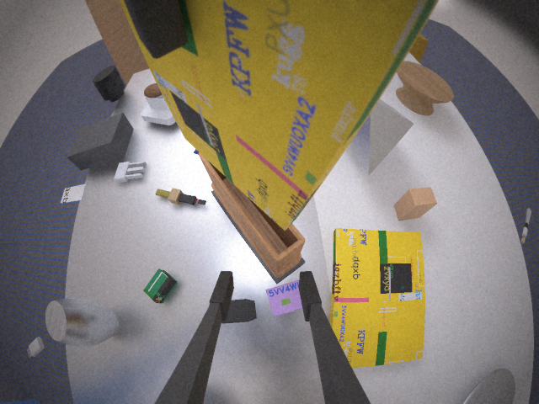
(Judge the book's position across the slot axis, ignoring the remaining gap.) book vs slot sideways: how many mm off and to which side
2 mm, left
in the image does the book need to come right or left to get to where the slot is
right
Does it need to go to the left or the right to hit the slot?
right
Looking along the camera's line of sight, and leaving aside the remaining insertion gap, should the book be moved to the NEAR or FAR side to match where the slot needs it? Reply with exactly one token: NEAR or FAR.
NEAR
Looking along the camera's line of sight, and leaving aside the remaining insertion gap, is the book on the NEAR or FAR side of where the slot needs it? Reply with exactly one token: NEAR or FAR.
FAR
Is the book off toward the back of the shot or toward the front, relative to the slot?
Toward the back
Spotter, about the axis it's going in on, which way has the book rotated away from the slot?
Counterclockwise
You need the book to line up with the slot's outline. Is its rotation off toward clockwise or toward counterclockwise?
It's off toward counterclockwise.
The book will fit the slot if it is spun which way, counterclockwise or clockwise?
clockwise
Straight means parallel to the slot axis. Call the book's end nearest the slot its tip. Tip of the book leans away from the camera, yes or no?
Yes
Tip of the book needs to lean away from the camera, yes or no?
No
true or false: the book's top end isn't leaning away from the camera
true
